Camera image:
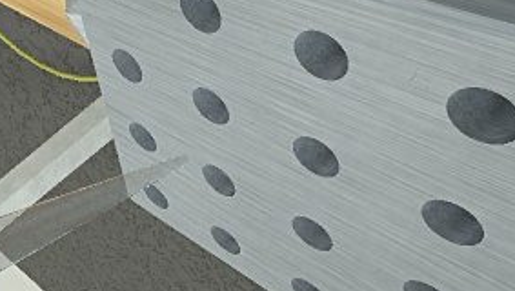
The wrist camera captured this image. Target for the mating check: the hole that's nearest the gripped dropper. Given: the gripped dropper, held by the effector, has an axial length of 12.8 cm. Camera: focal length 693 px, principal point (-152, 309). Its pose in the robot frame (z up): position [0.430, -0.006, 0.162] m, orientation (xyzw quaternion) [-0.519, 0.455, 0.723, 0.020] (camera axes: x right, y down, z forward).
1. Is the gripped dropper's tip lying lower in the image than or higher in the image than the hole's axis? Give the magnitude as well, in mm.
higher, 1.1 mm
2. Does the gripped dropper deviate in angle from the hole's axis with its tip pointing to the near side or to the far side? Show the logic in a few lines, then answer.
If it were straight, the gripped dropper would be seen about 66° from end-on
It's seen about 46° from end-on
Its tail end leans 66 - 46 = 20° to the near side, so its tip points to the far side
=> far side
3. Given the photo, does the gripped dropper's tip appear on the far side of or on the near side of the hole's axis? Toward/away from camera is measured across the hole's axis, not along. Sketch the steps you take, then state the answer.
Tip at (184, 159), hole at (320, 55)
Gap along the axis ≈ 30.7 mm
Pushed straight in, it lands at (312, 54)
Its miss has a component of 4.7 px to the far side
Scale that way ≈ 3.71 px/mm
Offset = 4.7 / 3.71 = 1.3 mm
=> far side
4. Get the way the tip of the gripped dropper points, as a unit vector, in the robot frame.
[-0.41, 0.03, -0.91]
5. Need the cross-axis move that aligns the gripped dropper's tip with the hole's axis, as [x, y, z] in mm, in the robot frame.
[0.4, -1.6, 0.0]
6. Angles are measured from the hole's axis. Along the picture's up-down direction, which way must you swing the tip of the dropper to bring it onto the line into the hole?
Upward
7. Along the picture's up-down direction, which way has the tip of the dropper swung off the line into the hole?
Downward
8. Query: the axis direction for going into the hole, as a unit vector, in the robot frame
[0.00, 0.00, -1.00]
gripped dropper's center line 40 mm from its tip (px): (14, 236)
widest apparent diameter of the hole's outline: 62 px
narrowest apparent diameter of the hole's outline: 42 px
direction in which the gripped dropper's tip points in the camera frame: [0.88, -0.40, 0.27]
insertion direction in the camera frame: [0.77, -0.64, -0.05]
